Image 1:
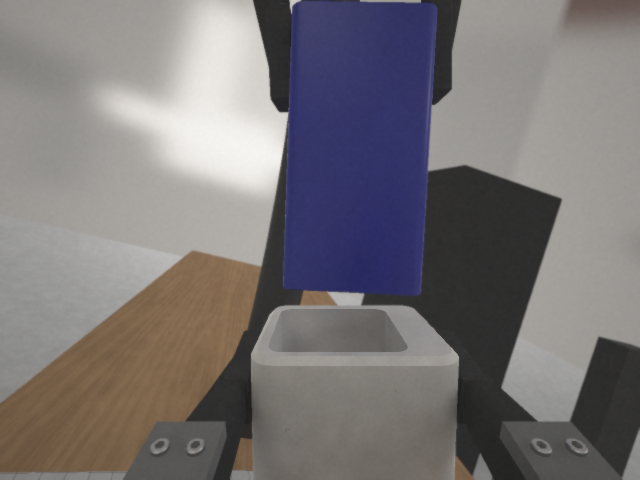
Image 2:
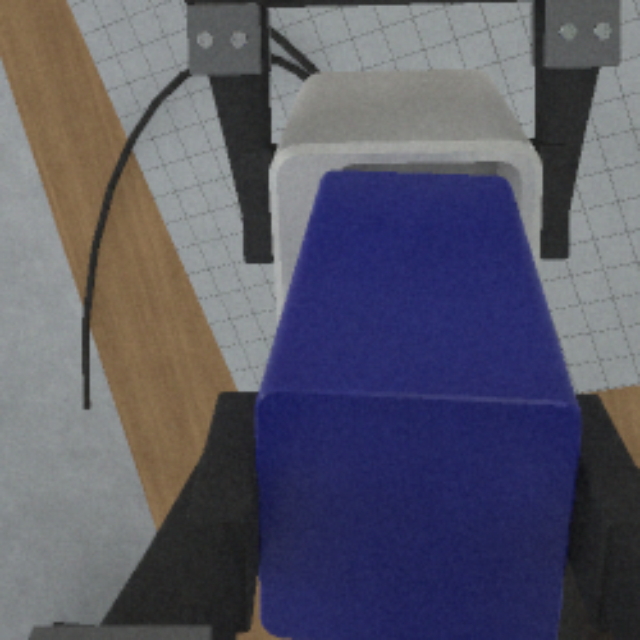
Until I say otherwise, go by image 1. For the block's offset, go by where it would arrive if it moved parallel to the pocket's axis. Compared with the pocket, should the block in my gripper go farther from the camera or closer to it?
It should go farther from the camera.
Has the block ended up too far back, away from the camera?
No
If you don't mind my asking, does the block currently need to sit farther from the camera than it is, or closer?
farther
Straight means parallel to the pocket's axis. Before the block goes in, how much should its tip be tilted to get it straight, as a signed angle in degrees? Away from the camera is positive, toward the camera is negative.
+2°
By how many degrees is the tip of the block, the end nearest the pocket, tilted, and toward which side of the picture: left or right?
2° to the left
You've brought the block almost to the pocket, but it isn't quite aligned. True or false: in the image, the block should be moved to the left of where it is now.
True
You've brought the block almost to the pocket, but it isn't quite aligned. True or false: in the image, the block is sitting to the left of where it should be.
False
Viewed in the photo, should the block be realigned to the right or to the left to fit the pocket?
Left
